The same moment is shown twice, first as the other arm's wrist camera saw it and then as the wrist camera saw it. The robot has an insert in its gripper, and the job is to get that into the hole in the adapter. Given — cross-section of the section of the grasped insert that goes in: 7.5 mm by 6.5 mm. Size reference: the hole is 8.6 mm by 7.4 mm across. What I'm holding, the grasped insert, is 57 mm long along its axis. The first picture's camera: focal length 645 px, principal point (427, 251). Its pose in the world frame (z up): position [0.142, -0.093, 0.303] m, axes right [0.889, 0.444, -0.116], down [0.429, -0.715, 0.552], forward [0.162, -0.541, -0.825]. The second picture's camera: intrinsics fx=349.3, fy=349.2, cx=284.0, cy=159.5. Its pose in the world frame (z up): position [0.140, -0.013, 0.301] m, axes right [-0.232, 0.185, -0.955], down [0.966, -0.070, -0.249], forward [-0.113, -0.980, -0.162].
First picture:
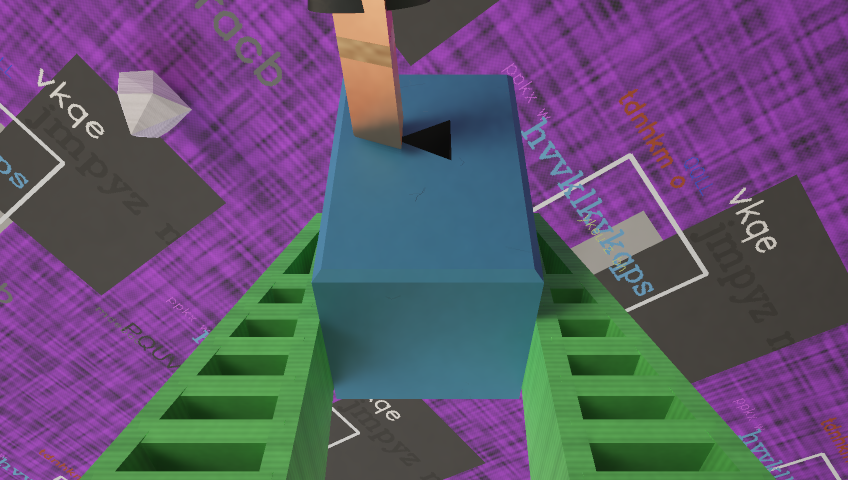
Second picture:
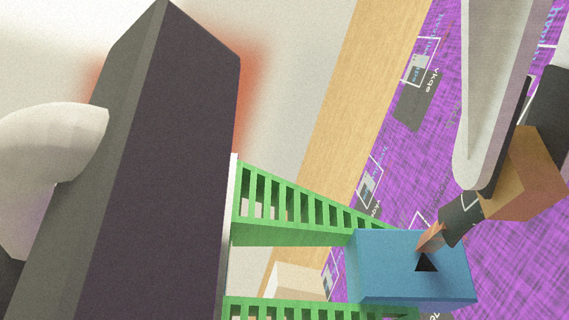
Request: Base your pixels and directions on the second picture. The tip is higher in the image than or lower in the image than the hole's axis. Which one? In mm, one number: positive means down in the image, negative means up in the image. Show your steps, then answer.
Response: Tip at (422, 247), hole at (425, 264)
Gap along the axis ≈ 0.7 mm
Pushed straight in, it lands at (422, 247)
Its miss has a component of 17.1 px up in the image
Scale that way ≈ 2.83 px/mm
Offset = 17.1 / 2.83 = 6.0 mm
Final answer: -6.0
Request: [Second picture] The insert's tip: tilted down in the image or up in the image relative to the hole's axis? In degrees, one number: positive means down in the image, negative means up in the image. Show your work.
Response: Tip at (422, 247)
50 mm back along its center line: (511, 172)
If it were straight, that would be at (496, 184)
The difference has a component of 13.6 px up in the image
At about 3.86 px/mm, that's 13.6 / 3.86 = 3.5 mm
Its rear end leans asin(3.5 / 50) = 4° that way, so its tip points down in the image
Final answer: +4
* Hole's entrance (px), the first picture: (432, 139)
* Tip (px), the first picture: (386, 135)
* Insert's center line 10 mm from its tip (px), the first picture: (376, 64)
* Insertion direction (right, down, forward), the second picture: [-0.02, 0.52, 0.86]
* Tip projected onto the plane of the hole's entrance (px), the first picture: (386, 139)
